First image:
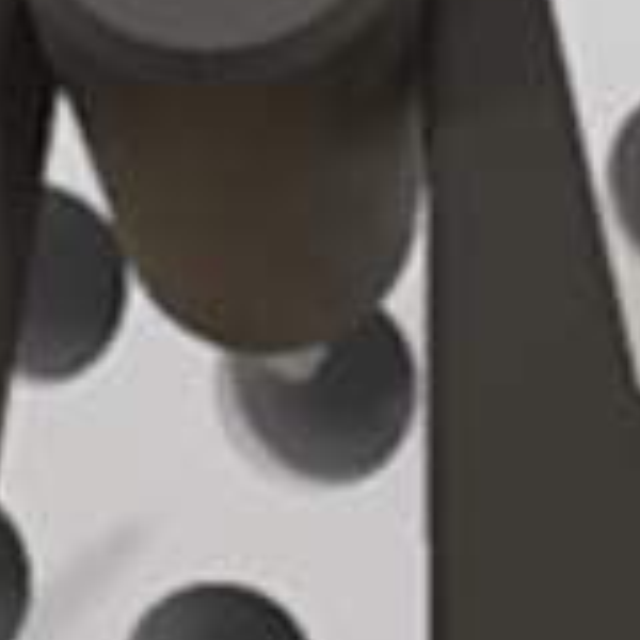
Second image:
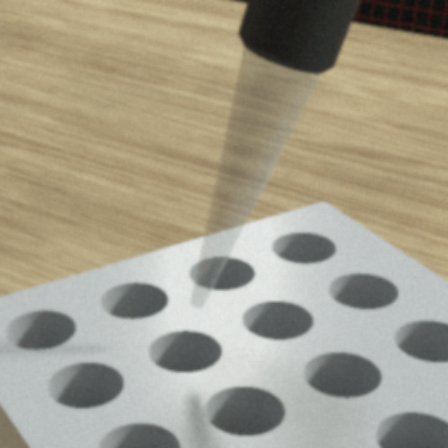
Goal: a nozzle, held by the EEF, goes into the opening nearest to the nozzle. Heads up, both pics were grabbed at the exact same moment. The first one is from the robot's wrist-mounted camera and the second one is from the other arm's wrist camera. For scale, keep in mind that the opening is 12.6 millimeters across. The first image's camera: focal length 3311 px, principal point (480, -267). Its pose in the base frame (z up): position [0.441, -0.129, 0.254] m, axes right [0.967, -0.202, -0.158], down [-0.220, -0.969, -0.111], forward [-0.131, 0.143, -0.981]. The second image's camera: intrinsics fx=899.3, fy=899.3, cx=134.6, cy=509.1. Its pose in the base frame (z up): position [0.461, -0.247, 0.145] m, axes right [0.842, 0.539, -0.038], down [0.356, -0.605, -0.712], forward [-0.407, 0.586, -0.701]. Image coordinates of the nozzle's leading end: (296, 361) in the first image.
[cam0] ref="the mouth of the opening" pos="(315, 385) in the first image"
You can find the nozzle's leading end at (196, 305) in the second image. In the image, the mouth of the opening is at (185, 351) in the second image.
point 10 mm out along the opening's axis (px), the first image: (278, 400)
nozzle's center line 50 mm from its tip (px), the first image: (259, 153)
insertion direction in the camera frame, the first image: [0.16, 0.11, 0.98]
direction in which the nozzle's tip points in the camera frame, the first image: [-0.02, 0.36, 0.93]
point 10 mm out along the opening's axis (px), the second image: (185, 299)
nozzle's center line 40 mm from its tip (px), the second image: (286, 48)
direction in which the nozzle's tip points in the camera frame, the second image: [-0.26, 0.73, 0.63]
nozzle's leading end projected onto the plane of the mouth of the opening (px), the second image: (195, 347)
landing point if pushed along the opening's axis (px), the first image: (325, 351)
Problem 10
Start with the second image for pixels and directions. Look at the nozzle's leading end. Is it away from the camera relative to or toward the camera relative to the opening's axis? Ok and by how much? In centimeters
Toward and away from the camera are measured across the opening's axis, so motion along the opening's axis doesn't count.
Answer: away, 0.1 cm
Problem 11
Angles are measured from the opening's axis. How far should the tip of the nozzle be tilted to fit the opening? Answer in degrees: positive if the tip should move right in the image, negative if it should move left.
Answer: +17°
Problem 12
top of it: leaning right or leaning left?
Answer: right
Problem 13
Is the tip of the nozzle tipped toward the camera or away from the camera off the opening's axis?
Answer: toward
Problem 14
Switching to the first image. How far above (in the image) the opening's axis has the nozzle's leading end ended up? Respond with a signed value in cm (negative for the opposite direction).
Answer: +0.2
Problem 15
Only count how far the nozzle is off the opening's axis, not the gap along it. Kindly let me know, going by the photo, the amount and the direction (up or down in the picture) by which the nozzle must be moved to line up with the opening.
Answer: Down, 2 mm
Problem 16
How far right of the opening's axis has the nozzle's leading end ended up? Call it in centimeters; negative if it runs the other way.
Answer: +0.1
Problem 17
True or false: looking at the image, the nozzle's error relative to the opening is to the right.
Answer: True
